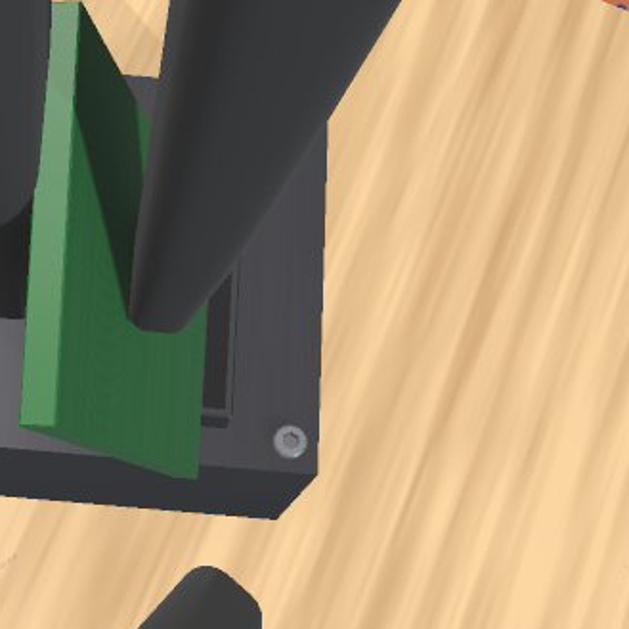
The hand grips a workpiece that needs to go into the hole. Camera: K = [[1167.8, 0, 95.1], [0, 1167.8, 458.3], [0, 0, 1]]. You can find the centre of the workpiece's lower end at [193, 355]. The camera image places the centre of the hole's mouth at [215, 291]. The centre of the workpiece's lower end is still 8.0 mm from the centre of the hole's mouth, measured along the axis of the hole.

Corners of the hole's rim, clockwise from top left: [205, 180], [236, 183], [225, 409], [191, 406]
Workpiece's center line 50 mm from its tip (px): [133, 295]
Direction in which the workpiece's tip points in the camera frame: [0.24, 0.07, 0.97]
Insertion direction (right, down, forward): [-0.04, 0.26, 0.96]
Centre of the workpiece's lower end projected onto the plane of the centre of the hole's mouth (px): [188, 371]
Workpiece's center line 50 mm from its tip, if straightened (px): [241, 223]
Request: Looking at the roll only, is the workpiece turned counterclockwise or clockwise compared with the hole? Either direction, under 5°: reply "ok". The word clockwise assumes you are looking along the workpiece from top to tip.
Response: ok
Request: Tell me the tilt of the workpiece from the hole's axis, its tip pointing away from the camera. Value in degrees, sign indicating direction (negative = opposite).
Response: 16
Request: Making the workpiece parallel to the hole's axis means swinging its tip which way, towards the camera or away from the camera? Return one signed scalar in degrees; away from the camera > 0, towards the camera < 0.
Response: -16
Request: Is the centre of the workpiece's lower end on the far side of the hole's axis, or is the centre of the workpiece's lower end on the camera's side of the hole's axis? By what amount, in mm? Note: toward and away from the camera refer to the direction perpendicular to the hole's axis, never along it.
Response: Camera's side, 16 mm
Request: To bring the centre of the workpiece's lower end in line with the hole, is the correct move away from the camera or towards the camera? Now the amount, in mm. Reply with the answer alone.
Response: Away, 16 mm
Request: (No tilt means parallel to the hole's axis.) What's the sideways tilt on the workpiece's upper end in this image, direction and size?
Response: Left, 12°
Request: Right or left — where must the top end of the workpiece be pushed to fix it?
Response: It must be pushed to the right.
